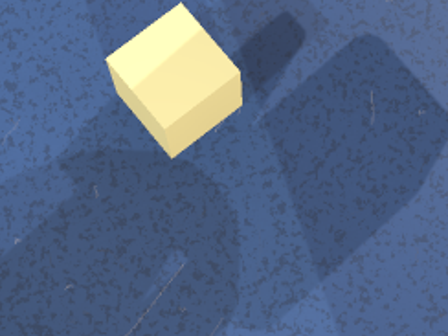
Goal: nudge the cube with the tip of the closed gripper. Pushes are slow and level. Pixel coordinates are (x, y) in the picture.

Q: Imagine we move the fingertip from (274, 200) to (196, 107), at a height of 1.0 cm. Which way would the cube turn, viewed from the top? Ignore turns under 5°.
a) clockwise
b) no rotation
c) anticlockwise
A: b
